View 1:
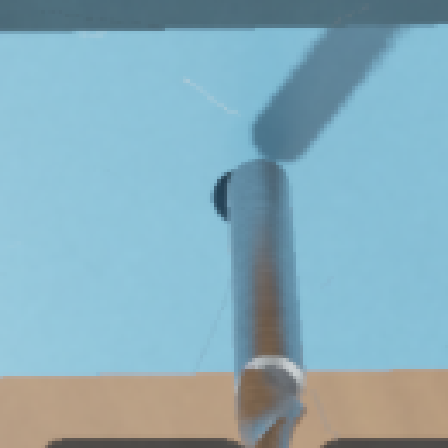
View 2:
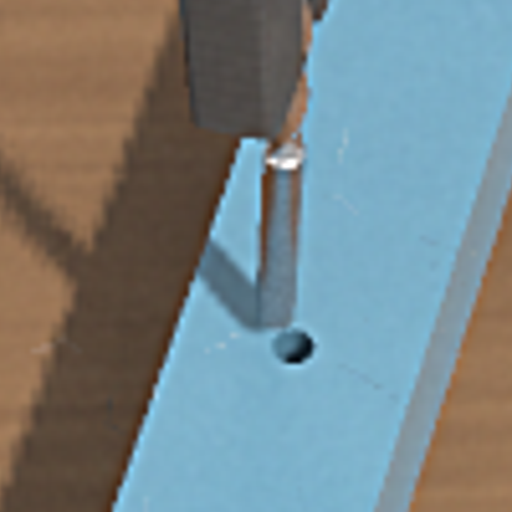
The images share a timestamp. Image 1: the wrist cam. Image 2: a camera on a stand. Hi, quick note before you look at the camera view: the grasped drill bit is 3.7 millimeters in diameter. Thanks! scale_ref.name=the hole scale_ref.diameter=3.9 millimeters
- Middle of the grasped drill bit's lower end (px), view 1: (258, 185)
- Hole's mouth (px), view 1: (244, 197)
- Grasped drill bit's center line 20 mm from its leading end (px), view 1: (267, 342)
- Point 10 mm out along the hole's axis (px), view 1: (242, 271)
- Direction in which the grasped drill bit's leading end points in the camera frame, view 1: [-0.03, -0.50, 0.86]
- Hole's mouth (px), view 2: (293, 346)
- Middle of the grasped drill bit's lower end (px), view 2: (274, 316)
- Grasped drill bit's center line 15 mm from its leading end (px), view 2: (280, 218)
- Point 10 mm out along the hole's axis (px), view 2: (295, 285)
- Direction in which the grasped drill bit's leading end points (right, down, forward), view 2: [-0.03, 0.53, 0.85]
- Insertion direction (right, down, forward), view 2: [-0.01, 0.51, 0.86]
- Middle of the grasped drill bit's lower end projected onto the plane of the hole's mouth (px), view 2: (274, 332)
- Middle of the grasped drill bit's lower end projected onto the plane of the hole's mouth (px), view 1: (259, 165)
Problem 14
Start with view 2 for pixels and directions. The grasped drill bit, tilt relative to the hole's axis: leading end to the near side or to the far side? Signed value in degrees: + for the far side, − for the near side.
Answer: -2
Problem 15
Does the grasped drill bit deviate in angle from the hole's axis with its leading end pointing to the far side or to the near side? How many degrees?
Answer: 2° to the near side
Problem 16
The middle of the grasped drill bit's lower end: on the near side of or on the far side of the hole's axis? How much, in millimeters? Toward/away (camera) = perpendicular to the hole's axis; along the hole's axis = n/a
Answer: 1.4 mm to the far side
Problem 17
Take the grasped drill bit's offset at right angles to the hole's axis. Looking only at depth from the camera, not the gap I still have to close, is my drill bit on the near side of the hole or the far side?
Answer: It's on the far side.
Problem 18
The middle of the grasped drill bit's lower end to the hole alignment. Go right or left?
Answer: Right
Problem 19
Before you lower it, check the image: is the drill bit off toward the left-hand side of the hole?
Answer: Yes
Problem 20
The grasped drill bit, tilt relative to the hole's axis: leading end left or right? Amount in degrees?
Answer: 1° left
